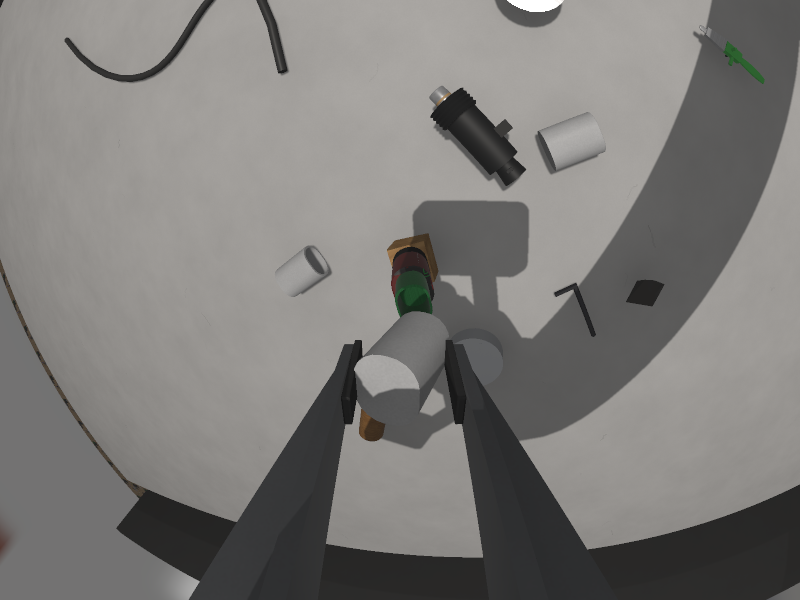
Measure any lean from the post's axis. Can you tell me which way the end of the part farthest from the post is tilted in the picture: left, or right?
Left

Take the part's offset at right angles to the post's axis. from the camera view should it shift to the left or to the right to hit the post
to the left

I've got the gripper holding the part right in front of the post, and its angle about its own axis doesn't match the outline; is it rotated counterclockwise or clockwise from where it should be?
It's rotated 16° clockwise from where it should be.

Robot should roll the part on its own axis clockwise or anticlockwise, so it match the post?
anticlockwise

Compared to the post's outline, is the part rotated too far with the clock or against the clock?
with

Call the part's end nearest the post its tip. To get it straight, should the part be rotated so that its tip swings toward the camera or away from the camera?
Toward the camera

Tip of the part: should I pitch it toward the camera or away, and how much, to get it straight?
Toward, 3°

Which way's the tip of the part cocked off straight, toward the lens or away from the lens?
Away
